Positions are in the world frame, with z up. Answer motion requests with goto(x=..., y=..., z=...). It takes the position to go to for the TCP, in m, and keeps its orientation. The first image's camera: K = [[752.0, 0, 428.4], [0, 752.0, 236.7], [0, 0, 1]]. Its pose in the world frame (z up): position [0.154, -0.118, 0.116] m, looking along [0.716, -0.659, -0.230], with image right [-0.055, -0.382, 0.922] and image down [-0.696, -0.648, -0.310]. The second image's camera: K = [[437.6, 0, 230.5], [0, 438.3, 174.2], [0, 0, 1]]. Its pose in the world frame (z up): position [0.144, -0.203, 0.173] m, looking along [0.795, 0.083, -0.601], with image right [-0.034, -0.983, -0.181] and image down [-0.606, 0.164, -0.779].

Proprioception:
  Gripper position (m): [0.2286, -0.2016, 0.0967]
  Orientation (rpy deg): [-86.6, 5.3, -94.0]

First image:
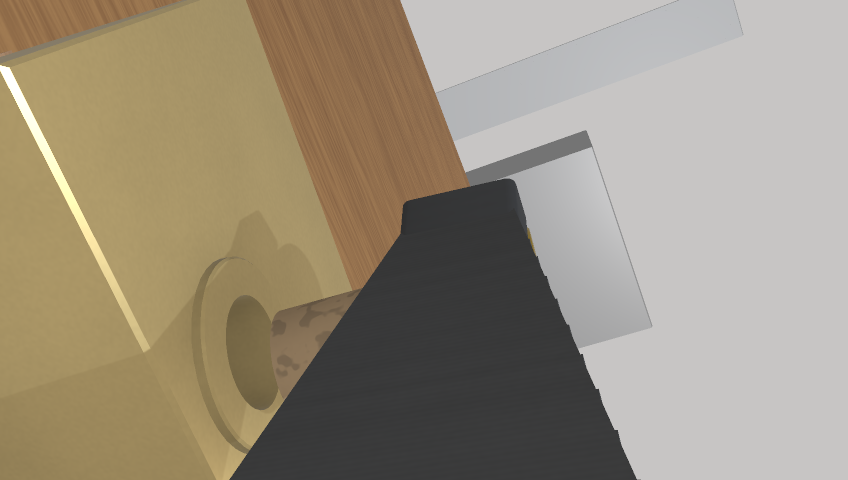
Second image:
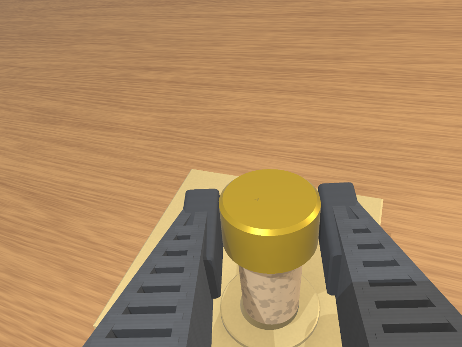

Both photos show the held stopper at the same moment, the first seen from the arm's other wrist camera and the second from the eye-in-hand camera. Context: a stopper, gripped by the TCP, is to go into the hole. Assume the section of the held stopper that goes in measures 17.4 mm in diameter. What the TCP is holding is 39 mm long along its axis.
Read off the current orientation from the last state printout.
[-86.6, 5.3, -94.0]
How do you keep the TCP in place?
goto(x=0.2286, y=-0.2016, z=0.0967)
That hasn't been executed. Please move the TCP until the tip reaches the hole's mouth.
goto(x=0.2323, y=-0.2007, z=0.0902)
